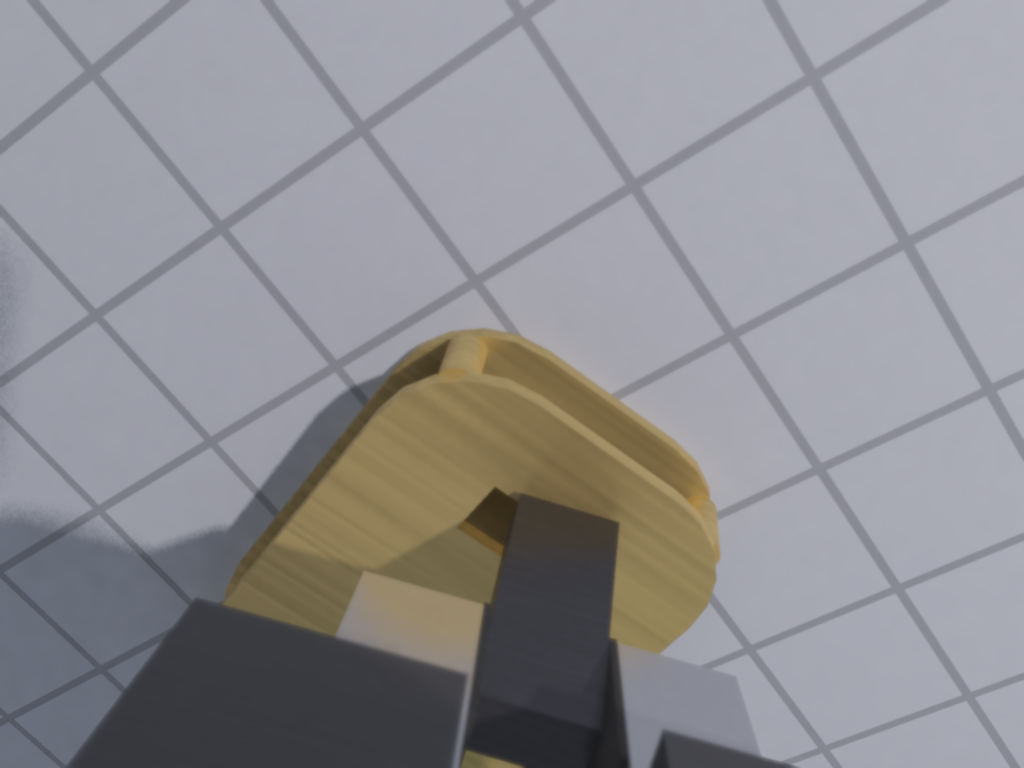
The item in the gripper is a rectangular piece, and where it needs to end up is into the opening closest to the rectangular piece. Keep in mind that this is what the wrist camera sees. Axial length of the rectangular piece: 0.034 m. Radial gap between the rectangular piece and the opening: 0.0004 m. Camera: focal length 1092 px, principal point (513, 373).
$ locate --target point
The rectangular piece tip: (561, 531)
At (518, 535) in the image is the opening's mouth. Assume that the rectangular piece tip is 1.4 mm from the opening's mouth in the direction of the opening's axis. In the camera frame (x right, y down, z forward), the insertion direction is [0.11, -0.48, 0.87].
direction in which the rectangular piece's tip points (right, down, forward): [0.14, -0.47, 0.87]
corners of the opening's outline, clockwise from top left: (495, 486), (580, 543), (540, 582), (456, 527)

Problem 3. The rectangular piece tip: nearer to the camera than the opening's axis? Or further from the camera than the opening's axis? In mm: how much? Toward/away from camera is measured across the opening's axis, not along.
2.8 mm nearer
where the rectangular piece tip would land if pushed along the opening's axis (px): (562, 524)

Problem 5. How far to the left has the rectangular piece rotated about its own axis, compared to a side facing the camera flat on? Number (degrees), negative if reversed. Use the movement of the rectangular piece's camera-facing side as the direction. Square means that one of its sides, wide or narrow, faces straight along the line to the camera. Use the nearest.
-8

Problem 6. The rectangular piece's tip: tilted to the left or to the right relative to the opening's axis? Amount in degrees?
1° right
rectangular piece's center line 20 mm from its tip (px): (543, 642)
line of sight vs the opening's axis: 38°

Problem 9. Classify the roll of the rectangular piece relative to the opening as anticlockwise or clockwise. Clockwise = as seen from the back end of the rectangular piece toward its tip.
anticlockwise

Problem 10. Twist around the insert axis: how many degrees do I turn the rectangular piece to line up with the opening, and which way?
22°, clockwise

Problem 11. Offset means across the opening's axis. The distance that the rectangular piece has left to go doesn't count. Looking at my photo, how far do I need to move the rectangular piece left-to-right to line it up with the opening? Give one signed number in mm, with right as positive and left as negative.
-5.2 mm

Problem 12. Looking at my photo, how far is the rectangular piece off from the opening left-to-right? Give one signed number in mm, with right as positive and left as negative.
+5.2 mm
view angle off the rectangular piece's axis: 37°
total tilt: 2°
